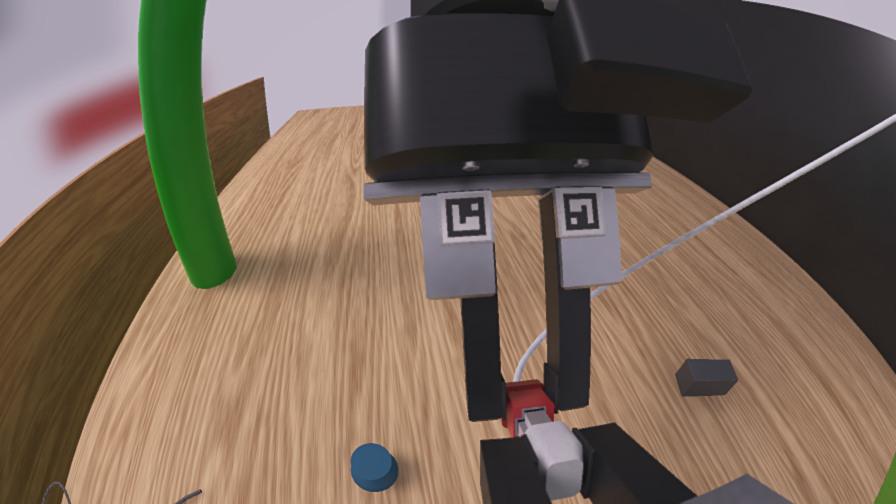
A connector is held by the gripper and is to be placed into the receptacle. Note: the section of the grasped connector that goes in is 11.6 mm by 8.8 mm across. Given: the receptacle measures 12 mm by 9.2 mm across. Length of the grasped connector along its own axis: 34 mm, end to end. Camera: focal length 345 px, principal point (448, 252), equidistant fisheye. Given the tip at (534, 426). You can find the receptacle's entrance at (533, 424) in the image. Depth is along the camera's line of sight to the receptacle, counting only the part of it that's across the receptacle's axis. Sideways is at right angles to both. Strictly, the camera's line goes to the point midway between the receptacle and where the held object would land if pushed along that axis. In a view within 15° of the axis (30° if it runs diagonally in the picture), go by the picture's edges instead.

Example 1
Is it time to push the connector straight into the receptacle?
Yes. It's lined up and straight, so push it straight in.
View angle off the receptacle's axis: 29°
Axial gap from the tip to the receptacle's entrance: 1.1 mm
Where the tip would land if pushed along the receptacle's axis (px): (533, 425)
